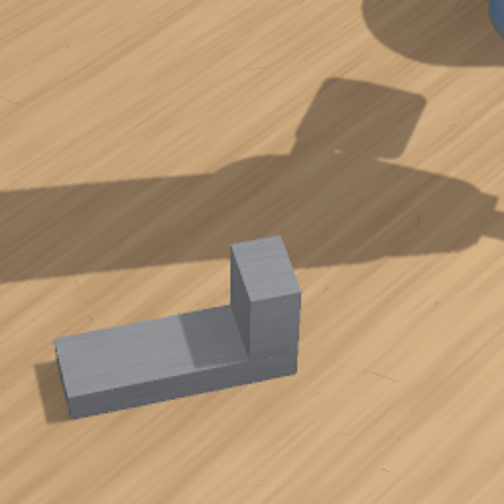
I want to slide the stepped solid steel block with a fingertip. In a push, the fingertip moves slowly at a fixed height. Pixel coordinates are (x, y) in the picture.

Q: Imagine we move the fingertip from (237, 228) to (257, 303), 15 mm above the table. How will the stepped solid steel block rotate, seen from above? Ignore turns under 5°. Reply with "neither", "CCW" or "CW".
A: CW
